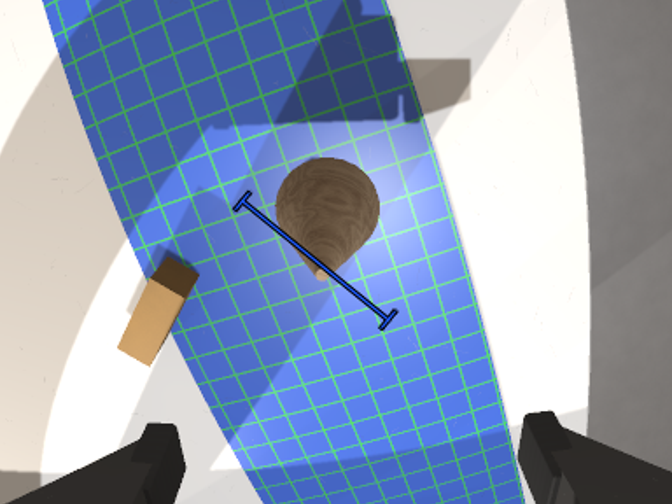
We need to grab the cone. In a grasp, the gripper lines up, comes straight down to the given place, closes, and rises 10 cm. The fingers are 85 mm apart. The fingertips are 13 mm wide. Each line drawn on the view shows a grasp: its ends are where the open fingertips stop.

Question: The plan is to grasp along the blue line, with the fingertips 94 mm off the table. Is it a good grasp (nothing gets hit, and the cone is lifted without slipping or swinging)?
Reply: Yes.
